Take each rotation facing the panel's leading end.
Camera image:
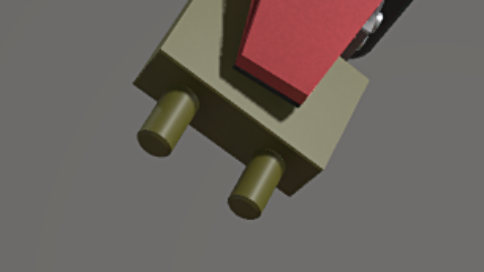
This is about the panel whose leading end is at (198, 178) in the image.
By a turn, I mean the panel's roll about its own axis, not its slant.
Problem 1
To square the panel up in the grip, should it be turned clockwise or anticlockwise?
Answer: Anticlockwise
